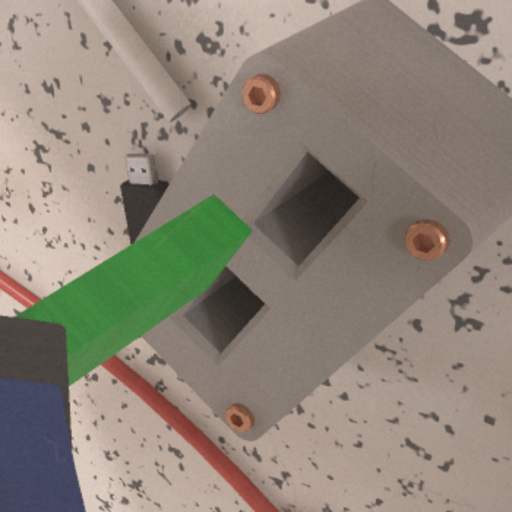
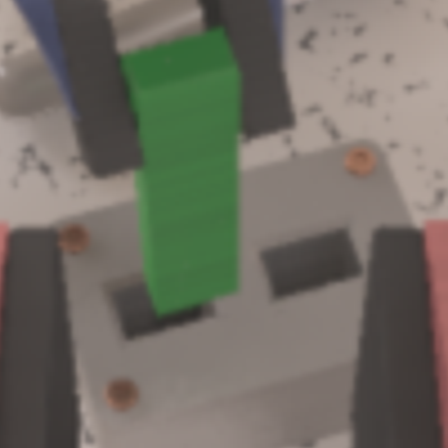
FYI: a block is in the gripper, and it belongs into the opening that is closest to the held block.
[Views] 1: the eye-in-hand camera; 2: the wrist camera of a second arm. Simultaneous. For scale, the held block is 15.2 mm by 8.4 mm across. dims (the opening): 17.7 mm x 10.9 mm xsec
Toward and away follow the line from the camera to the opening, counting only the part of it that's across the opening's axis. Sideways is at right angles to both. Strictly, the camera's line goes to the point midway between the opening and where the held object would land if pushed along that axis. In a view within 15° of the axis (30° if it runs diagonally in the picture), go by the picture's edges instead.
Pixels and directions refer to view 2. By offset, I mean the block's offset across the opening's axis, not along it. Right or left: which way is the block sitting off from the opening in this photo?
right

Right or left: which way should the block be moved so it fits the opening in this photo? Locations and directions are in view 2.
left

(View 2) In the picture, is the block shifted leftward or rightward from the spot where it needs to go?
It's shifted rightward.

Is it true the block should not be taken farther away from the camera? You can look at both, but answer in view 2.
No

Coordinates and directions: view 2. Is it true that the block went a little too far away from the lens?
No
